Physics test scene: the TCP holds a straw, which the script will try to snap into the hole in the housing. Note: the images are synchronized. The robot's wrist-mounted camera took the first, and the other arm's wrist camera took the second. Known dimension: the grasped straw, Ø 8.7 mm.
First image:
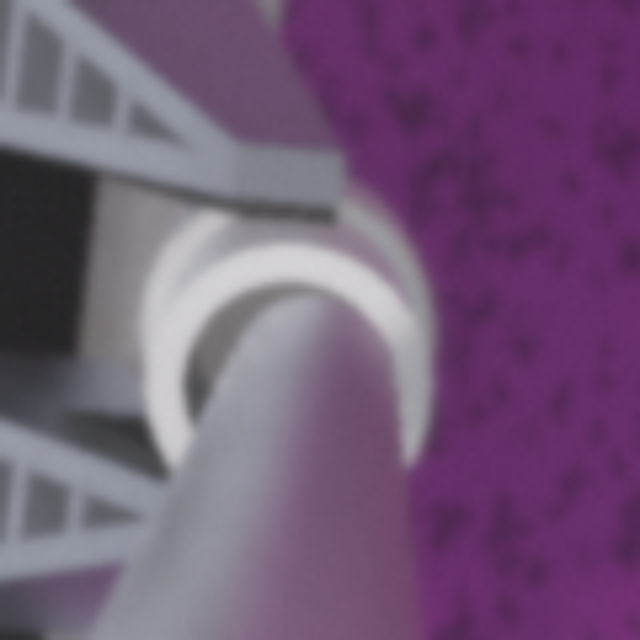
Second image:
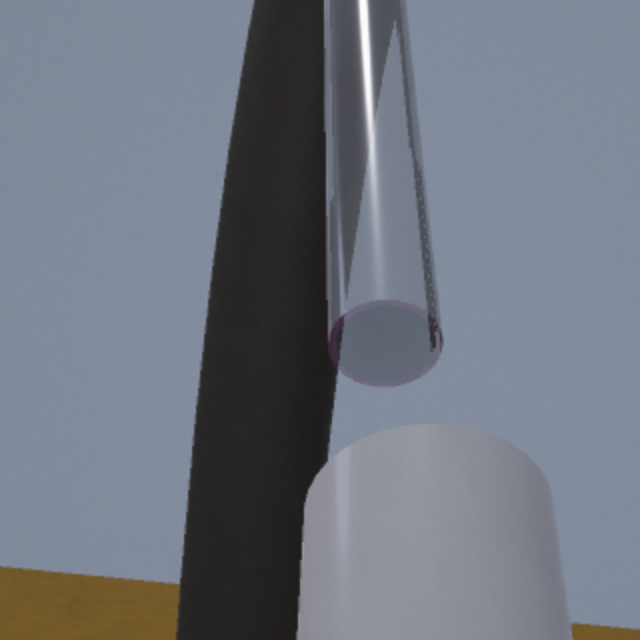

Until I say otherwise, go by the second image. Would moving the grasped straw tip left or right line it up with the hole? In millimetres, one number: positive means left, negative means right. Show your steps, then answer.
Tip at (385, 344), hole at (429, 516)
Gap along the axis ≈ 18.9 mm
Pushed straight in, it lands at (386, 527)
Its miss has a component of 42.6 px left
Scale that way ≈ 15.48 px/mm
Offset = 42.6 / 15.48 = 2.8 mm
=> -2.8

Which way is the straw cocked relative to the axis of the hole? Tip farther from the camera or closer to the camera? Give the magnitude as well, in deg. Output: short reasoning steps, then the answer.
Tip at (385, 344)
50 mm back along its center line: (366, 28)
If it were straight, that would be at (383, 39)
The difference has a component of 11.8 px closer to the camera
At about 8.97 px/mm, that's 11.8 / 8.97 = 1.3 mm
Its rear end leans asin(1.3 / 50) = 1° that way, so its tip points farther from the camera
=> 1° farther

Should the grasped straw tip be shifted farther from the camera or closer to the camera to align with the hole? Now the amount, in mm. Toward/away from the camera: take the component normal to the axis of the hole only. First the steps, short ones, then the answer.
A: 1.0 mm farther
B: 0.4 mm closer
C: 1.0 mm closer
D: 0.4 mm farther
Tip at (385, 344), hole at (429, 516)
Gap along the axis ≈ 18.9 mm
Pushed straight in, it lands at (386, 527)
Its miss has a component of 10.6 px farther from the camera
Scale that way ≈ 10.78 px/mm
Offset = 10.6 / 10.78 = 1.0 mm
=> C

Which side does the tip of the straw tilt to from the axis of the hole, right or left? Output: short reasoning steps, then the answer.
Tip at (385, 344)
50 mm back along its center line: (366, 28)
If it were straight, that would be at (383, 39)
The difference has a component of 16.5 px left
At about 9.73 px/mm, that's 16.5 / 9.73 = 1.7 mm
Its rear end leans asin(1.7 / 50) = 2° that way, so its tip points right
=> right
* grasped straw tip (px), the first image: (313, 379)
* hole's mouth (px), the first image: (288, 387)
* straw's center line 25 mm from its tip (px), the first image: (305, 424)
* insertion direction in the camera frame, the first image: [0.05, 0.03, 1.00]
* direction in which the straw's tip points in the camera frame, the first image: [0.07, 0.06, 1.00]
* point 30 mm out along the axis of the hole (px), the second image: (418, 248)
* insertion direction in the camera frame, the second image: [0.00, 0.64, -0.77]
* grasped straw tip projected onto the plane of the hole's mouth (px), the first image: (310, 340)

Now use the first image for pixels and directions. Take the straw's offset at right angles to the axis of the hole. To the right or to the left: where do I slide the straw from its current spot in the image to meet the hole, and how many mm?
To the left, 1.2 mm
